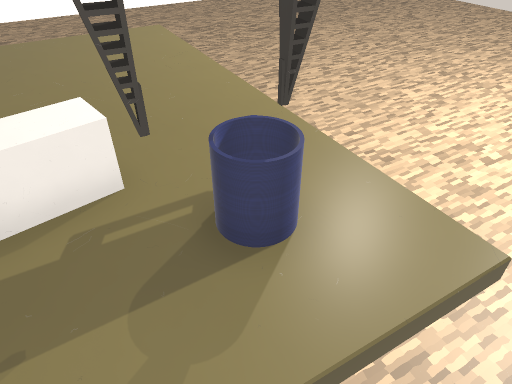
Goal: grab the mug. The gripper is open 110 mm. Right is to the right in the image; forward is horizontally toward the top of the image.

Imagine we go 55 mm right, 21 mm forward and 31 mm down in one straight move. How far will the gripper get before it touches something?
About 50 mm
